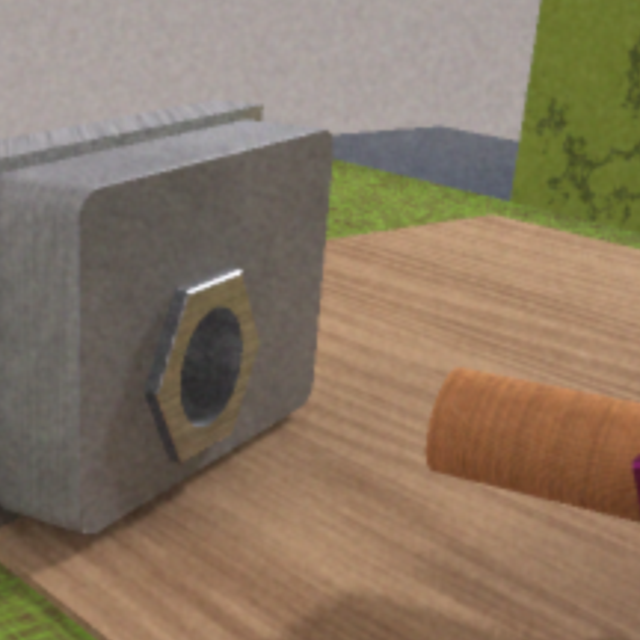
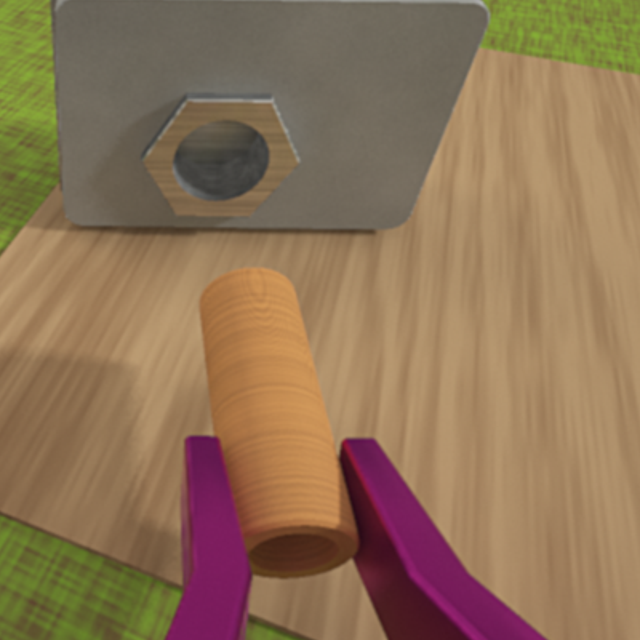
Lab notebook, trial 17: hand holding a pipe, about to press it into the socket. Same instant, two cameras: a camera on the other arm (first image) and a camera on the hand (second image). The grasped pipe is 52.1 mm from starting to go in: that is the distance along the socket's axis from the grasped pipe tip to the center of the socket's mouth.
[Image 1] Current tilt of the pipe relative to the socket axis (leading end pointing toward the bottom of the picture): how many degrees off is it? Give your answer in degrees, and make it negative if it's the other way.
0
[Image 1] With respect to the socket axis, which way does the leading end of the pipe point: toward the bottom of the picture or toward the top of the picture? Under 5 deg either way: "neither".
neither
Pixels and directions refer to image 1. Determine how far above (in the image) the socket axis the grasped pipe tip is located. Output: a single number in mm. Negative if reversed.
0.0
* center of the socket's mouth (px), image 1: [212, 367]
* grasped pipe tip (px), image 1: [447, 419]
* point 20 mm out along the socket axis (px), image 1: [296, 386]
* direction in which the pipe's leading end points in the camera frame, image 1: [-0.83, -0.27, 0.49]
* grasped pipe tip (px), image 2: [246, 302]
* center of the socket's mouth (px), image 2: [220, 162]
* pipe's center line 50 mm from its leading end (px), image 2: [288, 525]
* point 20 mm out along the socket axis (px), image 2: [229, 209]
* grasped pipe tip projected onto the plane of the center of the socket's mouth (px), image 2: [220, 162]
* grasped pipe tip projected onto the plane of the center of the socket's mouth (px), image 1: [212, 367]
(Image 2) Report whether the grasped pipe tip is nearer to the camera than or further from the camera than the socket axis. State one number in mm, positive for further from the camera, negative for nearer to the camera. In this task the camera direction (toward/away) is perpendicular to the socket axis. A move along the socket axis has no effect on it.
0.0
